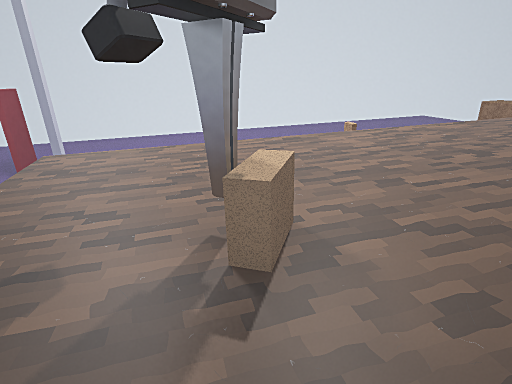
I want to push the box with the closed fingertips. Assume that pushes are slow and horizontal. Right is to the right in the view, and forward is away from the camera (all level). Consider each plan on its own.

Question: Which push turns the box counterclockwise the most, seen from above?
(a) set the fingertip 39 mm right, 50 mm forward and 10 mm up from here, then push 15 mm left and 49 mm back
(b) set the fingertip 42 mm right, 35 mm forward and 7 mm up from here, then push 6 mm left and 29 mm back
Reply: (a)
